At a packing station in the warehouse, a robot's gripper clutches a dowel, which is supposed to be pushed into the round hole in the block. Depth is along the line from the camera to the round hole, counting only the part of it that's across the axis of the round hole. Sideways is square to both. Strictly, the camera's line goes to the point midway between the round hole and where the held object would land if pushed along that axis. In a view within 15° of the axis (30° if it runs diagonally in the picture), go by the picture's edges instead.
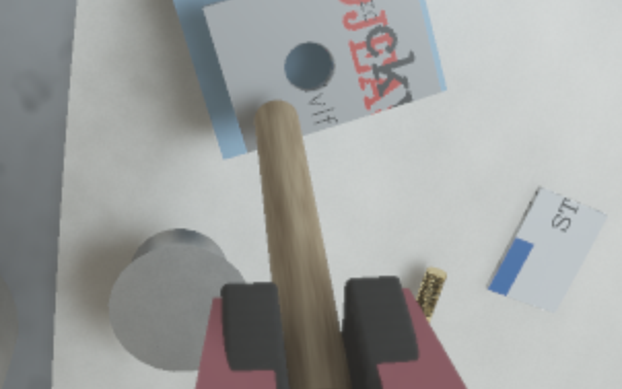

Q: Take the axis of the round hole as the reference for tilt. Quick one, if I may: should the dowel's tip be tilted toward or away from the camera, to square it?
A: Away
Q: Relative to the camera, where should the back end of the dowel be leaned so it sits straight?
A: Toward the camera
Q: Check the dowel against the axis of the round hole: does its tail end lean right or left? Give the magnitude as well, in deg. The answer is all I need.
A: 8° left
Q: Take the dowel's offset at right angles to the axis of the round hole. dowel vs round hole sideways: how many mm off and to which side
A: 10.8 mm, left
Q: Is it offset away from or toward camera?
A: Away
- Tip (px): [276, 119]
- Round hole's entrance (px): [309, 67]
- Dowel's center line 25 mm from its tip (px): [286, 187]
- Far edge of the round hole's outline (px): [321, 87]
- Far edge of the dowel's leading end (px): [287, 136]
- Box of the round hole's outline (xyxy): [284, 42, 333, 91]
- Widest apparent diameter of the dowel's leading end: 44 px
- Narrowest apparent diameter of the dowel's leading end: 39 px
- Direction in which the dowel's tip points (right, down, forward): [-0.04, -0.41, 0.91]
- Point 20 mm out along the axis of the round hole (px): [326, 90]
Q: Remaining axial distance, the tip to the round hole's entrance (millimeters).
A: Hard to tell when looking along the axis: about 0 to 10 mm. A side view would settle it.
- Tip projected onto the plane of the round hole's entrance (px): [273, 112]
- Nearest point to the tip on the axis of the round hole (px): [313, 73]
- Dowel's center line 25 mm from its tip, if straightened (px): [294, 158]
